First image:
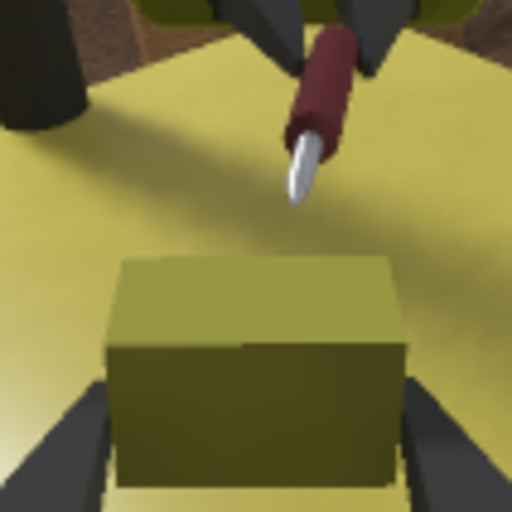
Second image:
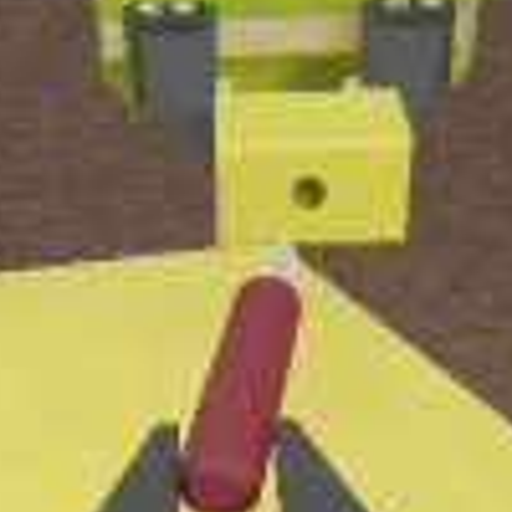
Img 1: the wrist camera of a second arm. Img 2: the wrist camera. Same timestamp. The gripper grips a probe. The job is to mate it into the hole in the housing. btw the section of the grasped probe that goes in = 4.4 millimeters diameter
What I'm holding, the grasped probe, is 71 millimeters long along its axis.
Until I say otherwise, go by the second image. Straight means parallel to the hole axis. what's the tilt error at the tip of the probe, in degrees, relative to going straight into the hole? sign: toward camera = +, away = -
-6°
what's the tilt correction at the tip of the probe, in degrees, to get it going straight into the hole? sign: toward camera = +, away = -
+6°
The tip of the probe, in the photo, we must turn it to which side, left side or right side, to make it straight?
left
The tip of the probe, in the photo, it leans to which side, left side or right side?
right
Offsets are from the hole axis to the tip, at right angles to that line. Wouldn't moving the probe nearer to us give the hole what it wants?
No
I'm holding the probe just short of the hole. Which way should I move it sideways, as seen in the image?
Right.
